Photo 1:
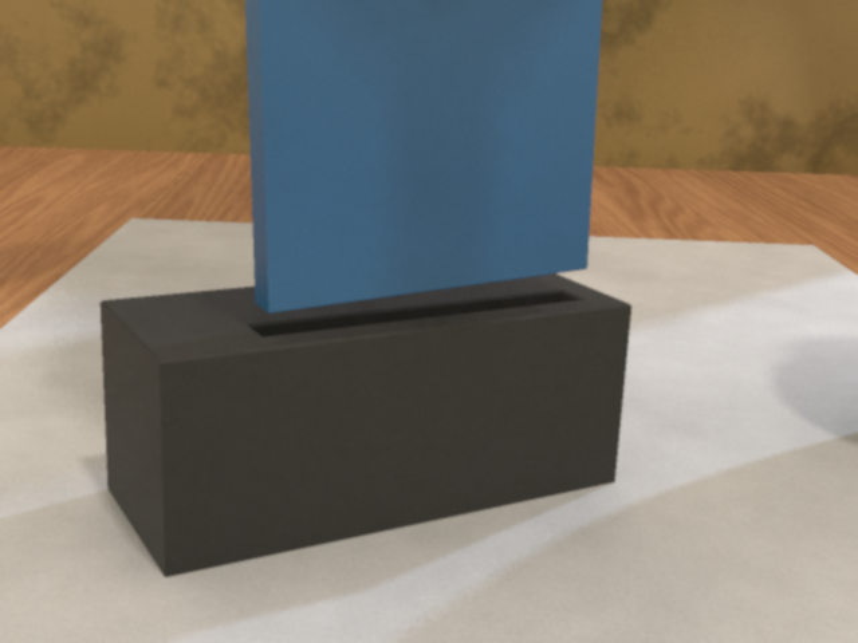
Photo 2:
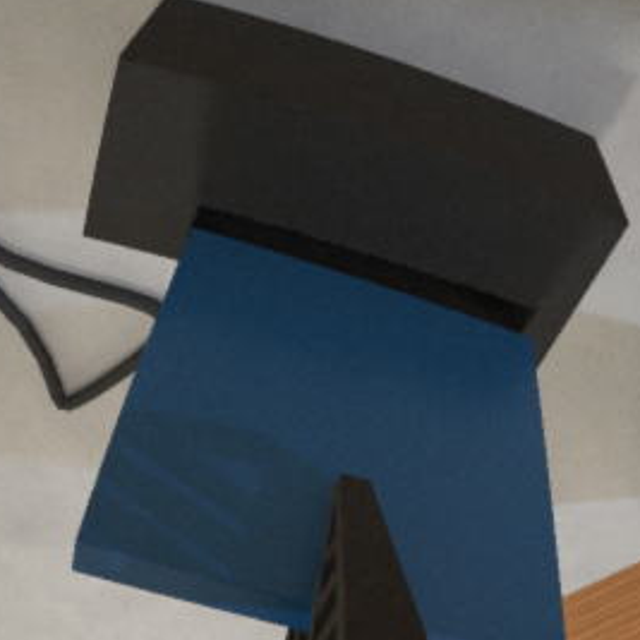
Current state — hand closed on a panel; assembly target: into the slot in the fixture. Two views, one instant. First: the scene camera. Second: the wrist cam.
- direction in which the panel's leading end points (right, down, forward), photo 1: [-0.01, 0.95, 0.30]
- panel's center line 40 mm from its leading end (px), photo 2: (346, 438)
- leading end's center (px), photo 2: (362, 294)
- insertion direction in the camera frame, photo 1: [-0.04, 0.96, 0.29]
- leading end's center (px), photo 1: (431, 285)
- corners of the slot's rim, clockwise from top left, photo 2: (198, 205), (534, 310), (518, 337), (189, 236)
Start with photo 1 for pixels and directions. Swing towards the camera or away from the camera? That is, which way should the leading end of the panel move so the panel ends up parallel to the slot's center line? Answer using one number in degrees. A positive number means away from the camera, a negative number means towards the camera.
-0.9
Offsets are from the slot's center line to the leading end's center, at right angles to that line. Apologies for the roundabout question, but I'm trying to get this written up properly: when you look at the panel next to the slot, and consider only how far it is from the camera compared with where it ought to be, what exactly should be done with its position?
Move it farther from the camera
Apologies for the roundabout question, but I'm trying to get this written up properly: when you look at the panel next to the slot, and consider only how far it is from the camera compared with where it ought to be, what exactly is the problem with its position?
It's too close to the camera
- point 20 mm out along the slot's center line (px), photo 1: (429, 209)
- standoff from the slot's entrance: 5.5 mm
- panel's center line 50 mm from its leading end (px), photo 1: (435, 15)
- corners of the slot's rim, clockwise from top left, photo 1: (249, 324), (561, 290), (582, 299), (264, 336)
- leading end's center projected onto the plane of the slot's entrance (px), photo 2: (363, 278)
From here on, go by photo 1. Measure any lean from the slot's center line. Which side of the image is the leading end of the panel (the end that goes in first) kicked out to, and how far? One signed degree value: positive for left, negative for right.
-1.6°
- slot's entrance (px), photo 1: (425, 311)
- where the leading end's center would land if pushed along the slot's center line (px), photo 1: (429, 313)
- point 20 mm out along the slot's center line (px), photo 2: (363, 333)
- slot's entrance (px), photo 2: (366, 271)
